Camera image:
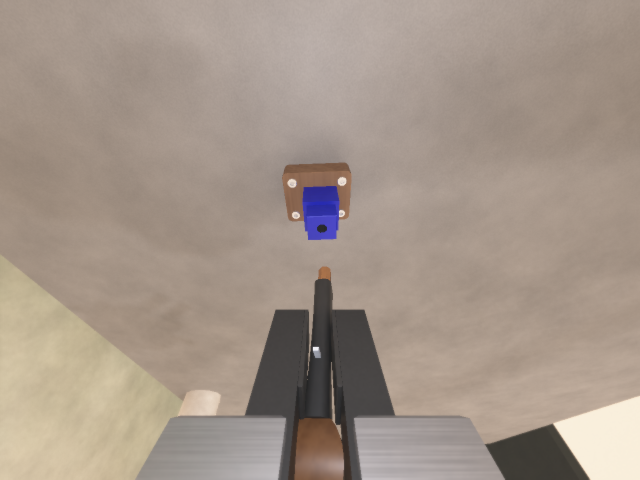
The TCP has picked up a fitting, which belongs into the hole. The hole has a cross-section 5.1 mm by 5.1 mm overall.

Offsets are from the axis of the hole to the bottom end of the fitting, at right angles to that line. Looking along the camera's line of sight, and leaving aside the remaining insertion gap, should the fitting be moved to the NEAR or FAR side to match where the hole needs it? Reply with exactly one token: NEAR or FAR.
FAR
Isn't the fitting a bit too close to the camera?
Yes
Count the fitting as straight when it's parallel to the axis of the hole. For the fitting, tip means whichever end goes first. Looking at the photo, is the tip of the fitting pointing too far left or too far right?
It's pointing too far right.
